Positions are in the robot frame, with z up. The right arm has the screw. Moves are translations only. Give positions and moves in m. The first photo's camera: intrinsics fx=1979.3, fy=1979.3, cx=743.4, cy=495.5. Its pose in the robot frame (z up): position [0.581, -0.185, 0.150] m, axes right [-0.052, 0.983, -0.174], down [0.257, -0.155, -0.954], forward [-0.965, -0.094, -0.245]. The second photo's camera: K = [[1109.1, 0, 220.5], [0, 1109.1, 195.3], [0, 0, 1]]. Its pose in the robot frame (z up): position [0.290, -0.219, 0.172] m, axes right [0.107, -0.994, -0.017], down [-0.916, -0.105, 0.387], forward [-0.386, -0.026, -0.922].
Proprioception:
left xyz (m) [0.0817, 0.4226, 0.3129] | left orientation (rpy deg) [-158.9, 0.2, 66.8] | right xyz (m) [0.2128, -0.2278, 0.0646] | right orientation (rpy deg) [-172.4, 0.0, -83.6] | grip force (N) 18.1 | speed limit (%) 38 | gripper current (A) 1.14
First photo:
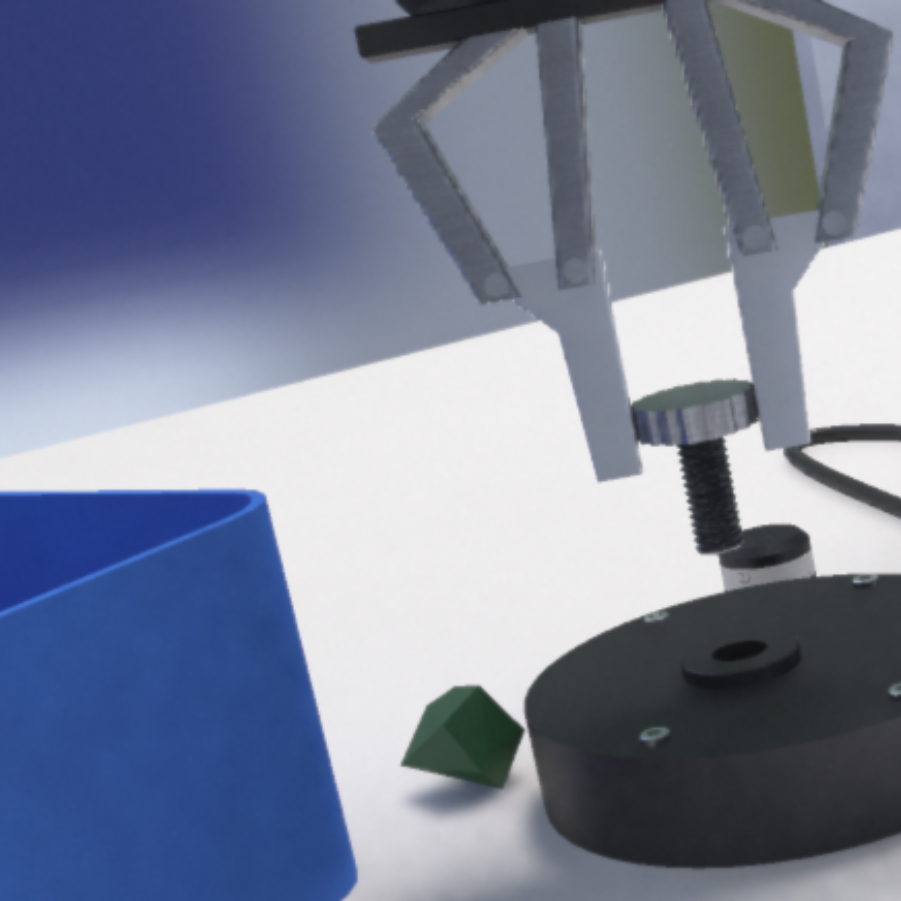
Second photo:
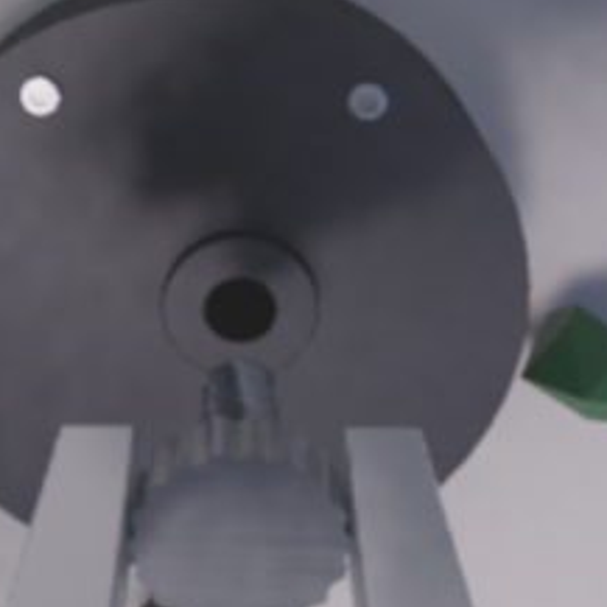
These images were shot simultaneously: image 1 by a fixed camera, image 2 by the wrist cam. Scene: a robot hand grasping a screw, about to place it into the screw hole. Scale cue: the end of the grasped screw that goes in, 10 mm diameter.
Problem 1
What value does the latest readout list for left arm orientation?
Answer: [-158.9, 0.2, 66.8]
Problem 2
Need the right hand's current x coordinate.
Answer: 0.2128 m
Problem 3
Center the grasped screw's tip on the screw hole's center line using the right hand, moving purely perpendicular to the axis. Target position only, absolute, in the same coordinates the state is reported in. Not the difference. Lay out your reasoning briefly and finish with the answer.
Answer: Now at [0.2128, -0.2278, 0.0646]
Move by [-0.0002, -0.0001, 0.0000]
x: 0.2128 - 0.0002 = 0.2126
y: -0.2278 - 0.0001 = -0.2279
z: 0.0646 + 0.0000 = 0.0646
So: [0.2126, -0.2279, 0.0646]
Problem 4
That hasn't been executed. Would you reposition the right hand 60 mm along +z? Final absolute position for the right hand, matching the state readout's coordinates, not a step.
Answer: [0.2128, -0.2278, 0.1246]
